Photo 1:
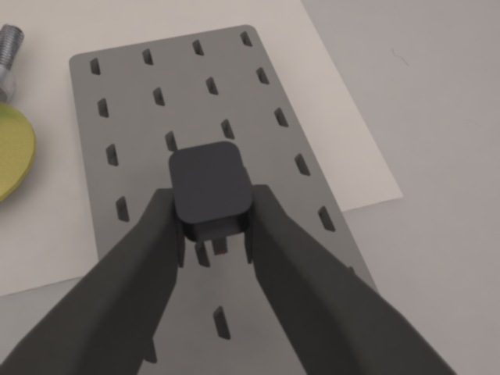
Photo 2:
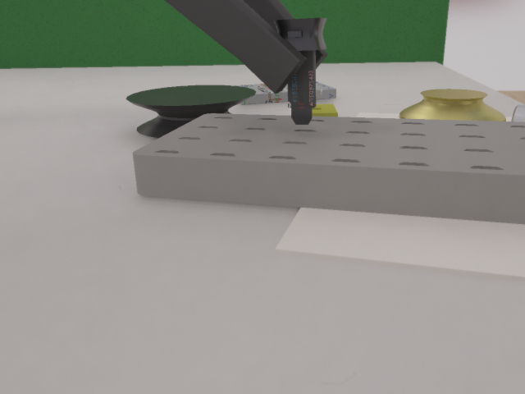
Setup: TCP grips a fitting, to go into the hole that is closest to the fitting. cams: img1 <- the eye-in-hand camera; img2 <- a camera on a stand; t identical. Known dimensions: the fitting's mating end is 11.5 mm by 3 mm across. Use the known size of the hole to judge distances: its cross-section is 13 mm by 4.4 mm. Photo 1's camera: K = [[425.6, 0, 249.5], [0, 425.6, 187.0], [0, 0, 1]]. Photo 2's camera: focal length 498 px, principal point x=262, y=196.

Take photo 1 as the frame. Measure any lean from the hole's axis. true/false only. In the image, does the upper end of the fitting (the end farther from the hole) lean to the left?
true
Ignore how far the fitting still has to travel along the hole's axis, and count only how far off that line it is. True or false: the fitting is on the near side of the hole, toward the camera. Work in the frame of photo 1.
False
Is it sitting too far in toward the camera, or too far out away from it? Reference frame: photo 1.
Too far out away from it
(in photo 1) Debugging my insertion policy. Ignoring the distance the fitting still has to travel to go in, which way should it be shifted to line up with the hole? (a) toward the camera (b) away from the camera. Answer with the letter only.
a
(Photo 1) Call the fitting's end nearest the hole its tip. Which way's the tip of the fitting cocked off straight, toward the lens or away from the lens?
Away
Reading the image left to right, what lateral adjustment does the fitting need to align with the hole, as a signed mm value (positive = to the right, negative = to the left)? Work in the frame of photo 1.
-7 mm
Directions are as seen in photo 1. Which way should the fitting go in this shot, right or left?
It should go left.
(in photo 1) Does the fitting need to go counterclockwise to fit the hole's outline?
Yes
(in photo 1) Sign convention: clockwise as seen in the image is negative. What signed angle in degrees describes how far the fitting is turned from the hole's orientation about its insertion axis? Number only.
-4
